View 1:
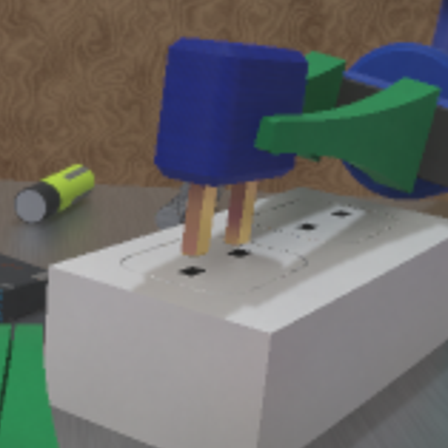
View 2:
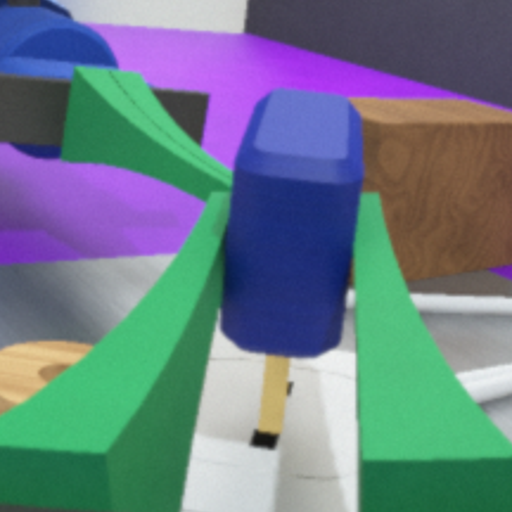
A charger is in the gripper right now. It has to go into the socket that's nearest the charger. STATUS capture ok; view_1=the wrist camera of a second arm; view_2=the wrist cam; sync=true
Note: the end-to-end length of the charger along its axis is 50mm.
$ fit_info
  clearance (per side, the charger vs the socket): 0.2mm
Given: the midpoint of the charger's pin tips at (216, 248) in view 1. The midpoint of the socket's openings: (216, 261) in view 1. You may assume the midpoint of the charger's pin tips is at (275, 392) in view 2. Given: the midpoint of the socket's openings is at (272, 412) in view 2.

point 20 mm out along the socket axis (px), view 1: (223, 183)
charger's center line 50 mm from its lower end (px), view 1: (243, 45)
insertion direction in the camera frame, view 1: [-0.05, 0.97, 0.24]
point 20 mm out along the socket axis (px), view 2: (285, 308)
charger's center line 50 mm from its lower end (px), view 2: (305, 120)
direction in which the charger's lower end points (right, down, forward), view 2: [-0.12, 0.97, 0.20]
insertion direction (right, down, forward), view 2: [-0.13, 0.99, 0.11]
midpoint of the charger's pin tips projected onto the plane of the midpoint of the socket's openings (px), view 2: (273, 410)
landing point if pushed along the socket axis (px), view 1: (214, 262)
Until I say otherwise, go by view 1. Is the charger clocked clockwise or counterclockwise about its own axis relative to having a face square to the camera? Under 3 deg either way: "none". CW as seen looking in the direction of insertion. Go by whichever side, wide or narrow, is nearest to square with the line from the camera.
clockwise
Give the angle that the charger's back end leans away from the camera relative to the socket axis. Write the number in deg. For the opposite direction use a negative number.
4
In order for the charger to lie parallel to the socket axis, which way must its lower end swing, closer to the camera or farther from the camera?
farther
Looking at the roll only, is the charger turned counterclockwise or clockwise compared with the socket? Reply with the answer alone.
counterclockwise
